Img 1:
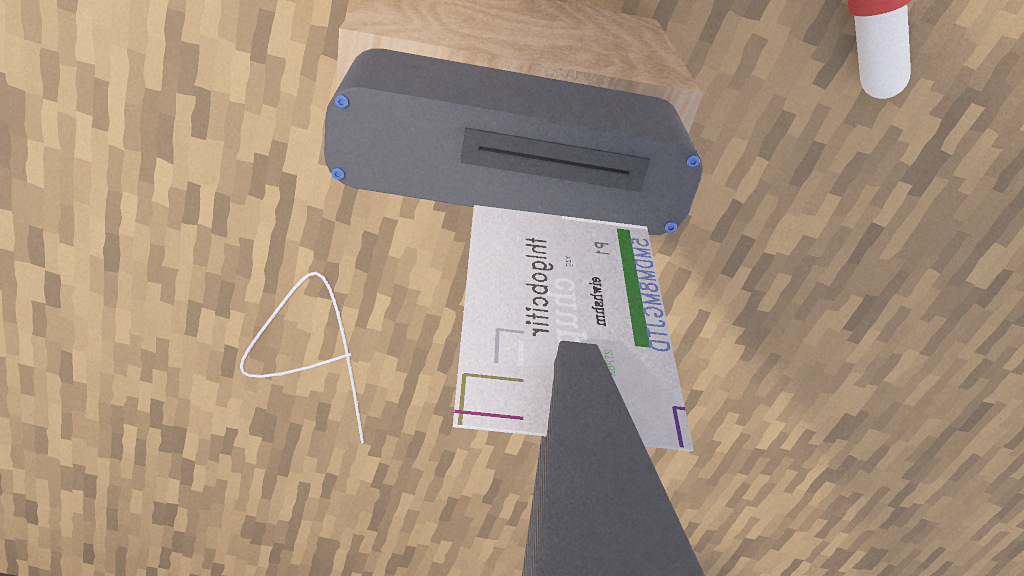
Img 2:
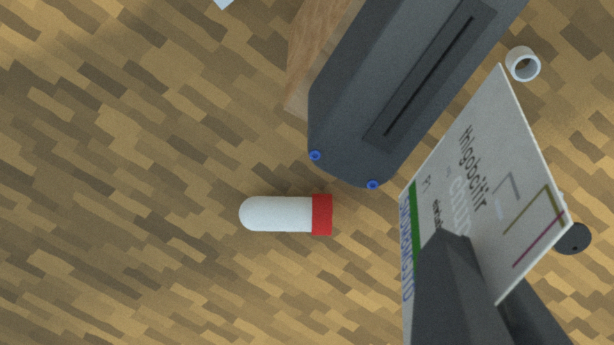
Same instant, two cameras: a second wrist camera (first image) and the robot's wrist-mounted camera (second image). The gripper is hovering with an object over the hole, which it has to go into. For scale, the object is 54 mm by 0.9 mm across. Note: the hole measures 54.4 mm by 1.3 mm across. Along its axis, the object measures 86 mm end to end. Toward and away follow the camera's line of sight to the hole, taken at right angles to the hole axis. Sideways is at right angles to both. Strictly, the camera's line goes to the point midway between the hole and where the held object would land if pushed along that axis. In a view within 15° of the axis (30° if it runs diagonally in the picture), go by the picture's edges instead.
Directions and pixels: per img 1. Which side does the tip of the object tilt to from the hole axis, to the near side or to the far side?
near side
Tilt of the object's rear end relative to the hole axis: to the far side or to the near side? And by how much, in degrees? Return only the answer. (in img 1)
6 degrees to the far side
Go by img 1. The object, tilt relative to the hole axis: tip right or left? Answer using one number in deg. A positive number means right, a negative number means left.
2
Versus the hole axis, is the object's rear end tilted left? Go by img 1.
yes
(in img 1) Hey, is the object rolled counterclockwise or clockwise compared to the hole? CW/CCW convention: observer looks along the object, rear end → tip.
counterclockwise
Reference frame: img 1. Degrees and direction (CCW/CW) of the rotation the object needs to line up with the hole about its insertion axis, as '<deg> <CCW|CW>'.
2 CW
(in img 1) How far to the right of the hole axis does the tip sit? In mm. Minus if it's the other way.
-0.1
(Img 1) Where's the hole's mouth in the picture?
(555, 161)
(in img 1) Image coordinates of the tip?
(561, 216)
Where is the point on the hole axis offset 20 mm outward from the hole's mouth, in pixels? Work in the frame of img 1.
(557, 186)
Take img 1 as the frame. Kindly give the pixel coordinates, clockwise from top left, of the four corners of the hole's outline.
(482, 147), (627, 171), (626, 174), (481, 150)
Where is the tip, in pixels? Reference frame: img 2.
(446, 133)
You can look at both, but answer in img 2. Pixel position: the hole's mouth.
(426, 80)
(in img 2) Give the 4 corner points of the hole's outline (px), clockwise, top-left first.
(469, 19), (472, 20), (387, 135), (384, 133)
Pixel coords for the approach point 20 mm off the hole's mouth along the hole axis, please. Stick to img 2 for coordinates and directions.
(435, 104)
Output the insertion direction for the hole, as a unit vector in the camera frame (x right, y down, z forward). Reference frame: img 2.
[0.00, -0.53, 0.85]
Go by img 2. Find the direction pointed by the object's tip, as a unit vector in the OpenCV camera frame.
[0.10, -0.48, 0.87]
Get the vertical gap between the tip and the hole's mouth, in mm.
41.4
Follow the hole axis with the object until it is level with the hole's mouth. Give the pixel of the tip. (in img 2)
(426, 79)
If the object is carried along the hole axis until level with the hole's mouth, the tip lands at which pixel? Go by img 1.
(554, 161)
